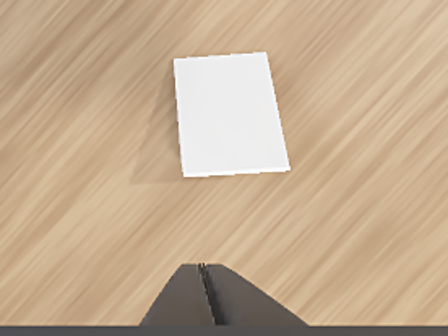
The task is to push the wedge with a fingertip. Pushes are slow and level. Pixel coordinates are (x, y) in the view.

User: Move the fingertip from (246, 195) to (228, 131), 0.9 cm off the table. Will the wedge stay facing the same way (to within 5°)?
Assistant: Yes.
